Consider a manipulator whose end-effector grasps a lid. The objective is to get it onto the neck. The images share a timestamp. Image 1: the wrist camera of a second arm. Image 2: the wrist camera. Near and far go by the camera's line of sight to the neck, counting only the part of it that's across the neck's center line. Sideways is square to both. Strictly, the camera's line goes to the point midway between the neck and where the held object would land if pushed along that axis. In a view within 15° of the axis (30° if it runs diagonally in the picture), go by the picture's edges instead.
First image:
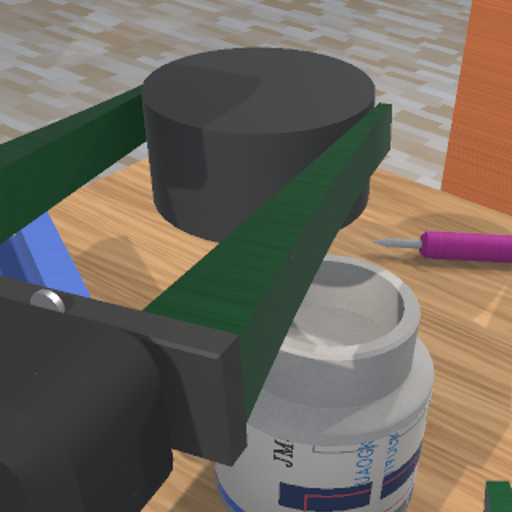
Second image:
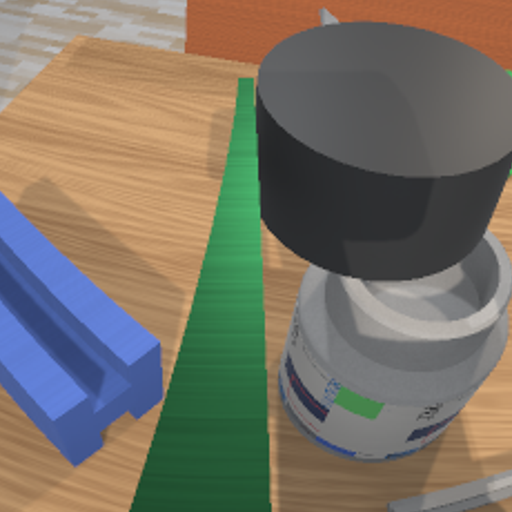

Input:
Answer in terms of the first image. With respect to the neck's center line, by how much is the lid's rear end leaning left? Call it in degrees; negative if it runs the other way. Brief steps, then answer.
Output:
Bottom at (261, 192)
20 mm back along its center line: (259, 115)
If it were straight, that would be at (263, 115)
The difference has a component of 3.6 px left
At about 4.21 px/mm, that's 3.6 / 4.21 = 0.9 mm
Its rear end leans asin(0.9 / 20) = 3° that way, so its bottom points right
Final answer: +3
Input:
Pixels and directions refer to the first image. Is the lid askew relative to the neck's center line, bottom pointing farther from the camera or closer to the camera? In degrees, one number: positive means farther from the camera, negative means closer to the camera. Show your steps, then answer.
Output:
If it were straight, the lid would be seen about 63° from end-on
It's seen about 63° from end-on
Its rear end leans 63 - 63 = 0°
Final answer: 0
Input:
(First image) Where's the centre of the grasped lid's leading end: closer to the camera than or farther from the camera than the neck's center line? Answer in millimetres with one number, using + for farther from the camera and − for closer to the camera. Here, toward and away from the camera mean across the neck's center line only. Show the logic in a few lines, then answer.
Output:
The first image: bottom at (261, 192), neck at (329, 300)
The second image: bottom at (373, 186), neck at (428, 259)
Let g be the gap along the axis, d the offset away from the first image's camera, and s the offset to the right in the first image
s ≈ -18.9 mm
In the first image it looks 25.7 mm out along the axis: 0.83 g + 0.56 d + 0.03 s = 25.7
In the second image it looks -17.7 mm across the axis (right is positive): -0.82 d + 0.57 s = -17.7
Solving: g = 25.9 mm, d = 8.4 mm
Final answer: +8.4
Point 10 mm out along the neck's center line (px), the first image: (332, 268)
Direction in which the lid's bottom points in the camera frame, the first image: [-0.02, 0.77, 0.64]
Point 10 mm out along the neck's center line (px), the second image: (439, 233)
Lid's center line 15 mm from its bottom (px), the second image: (385, 133)
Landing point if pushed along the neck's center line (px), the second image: (350, 261)
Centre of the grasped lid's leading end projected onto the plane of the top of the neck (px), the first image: (259, 279)
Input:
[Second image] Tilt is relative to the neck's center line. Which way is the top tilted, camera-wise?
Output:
Toward the camera.
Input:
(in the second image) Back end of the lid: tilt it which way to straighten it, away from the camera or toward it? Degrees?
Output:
Away from the camera, 2°
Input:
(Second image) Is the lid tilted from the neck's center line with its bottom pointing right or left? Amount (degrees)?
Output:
2° right
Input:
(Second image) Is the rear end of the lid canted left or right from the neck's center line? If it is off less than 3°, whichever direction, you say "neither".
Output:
neither
